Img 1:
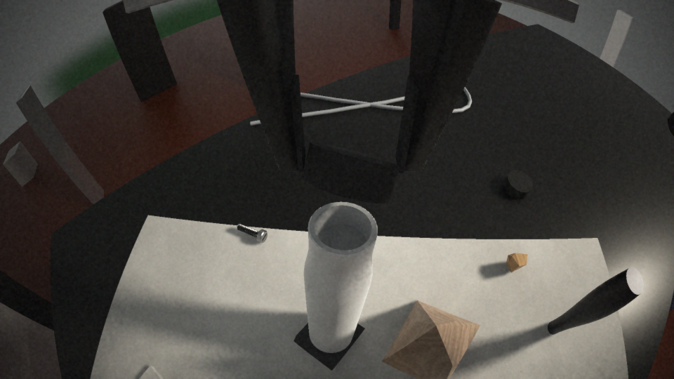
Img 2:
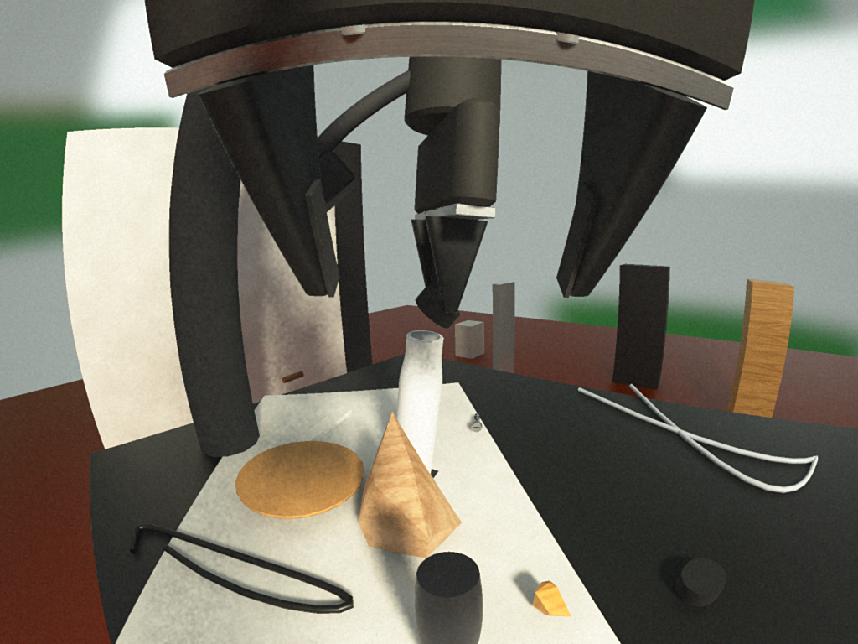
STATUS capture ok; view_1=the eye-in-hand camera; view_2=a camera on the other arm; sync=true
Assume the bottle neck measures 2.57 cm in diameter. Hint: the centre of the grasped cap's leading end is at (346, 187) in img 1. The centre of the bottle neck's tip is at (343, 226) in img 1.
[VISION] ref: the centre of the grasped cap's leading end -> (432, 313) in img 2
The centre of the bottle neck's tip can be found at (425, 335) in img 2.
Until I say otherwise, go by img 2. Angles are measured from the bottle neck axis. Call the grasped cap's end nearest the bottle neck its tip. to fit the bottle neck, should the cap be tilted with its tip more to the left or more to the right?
right
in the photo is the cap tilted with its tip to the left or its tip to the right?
left
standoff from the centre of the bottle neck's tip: 16.3 mm
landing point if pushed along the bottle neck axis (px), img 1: (342, 219)
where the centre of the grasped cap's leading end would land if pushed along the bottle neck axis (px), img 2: (429, 335)
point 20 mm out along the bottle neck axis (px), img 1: (347, 186)
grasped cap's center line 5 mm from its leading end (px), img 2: (436, 307)
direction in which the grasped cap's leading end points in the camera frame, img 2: [-0.63, 0.72, 0.28]
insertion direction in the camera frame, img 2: [-0.10, 0.96, 0.25]
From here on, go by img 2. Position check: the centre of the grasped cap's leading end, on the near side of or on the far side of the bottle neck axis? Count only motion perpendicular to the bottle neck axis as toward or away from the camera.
far side
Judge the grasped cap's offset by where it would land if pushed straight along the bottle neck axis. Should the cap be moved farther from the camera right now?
No
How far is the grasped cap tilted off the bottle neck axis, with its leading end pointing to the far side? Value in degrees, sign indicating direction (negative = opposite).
5
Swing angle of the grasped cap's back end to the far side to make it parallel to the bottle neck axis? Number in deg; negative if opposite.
5
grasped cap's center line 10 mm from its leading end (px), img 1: (354, 158)
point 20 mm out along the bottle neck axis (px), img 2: (428, 307)
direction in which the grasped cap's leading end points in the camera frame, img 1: [-0.26, 0.95, 0.20]
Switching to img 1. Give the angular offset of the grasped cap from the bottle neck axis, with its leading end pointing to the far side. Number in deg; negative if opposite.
-33
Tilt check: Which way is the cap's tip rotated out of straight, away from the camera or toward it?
The tip is rotated 33° toward the camera.
